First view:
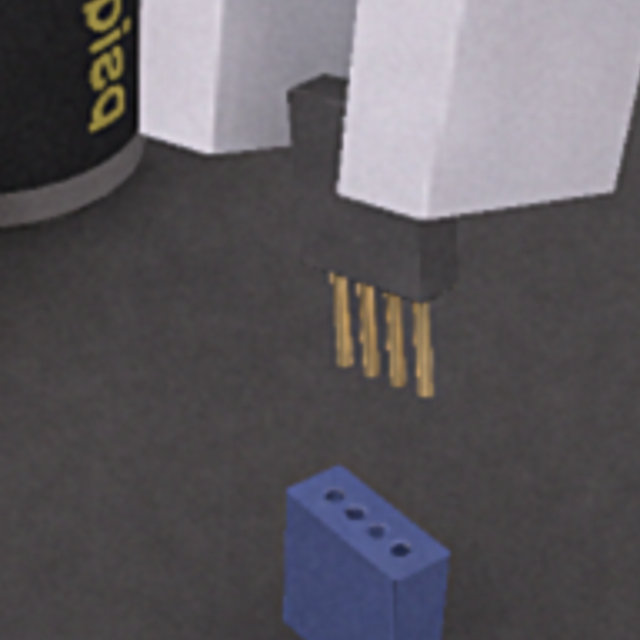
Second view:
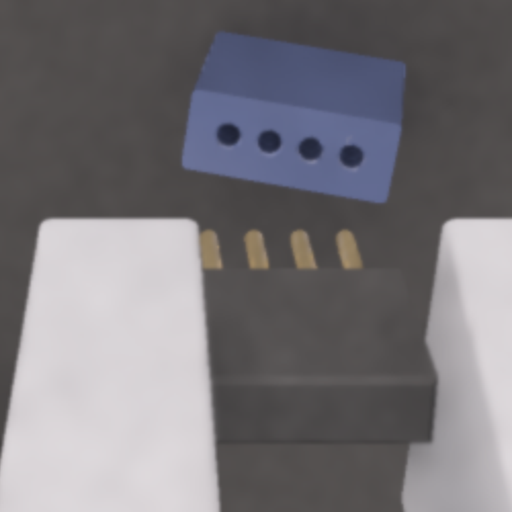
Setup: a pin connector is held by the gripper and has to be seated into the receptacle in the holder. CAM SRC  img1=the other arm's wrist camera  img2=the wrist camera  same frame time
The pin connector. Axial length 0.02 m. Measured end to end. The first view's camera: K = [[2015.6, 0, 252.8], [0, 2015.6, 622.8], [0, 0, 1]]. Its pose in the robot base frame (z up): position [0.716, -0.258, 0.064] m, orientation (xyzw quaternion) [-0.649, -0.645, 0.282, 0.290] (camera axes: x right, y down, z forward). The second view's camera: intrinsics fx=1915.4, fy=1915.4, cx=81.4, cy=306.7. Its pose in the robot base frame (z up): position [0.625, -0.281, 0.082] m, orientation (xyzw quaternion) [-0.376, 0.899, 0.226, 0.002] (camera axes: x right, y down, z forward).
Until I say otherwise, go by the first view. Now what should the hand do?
Tilt the pin connector's back end 6° right and 8° towards the camera, pivoting on its tip. Roll it 7° clockwise, as seen from its back end. Shift the pin connector 0.7 mm left and 1.1 mm towards the camera. Then guide it straight in.
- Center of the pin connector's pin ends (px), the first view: (385, 378)
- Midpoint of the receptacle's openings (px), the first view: (366, 521)
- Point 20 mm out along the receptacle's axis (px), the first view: (380, 287)
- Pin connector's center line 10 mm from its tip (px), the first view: (376, 243)
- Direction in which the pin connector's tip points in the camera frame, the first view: [0.09, 0.82, 0.56]
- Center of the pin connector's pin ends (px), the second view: (276, 238)
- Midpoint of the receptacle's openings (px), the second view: (289, 146)
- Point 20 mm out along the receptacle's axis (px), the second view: (260, 273)
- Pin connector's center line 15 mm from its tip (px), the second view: (304, 361)
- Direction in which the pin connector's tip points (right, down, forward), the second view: [0.00, -0.43, 0.90]
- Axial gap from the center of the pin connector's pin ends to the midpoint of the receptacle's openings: 11.9 mm
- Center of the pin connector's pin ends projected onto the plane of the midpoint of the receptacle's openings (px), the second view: (292, 166)
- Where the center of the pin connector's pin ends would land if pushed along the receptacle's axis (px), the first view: (376, 512)
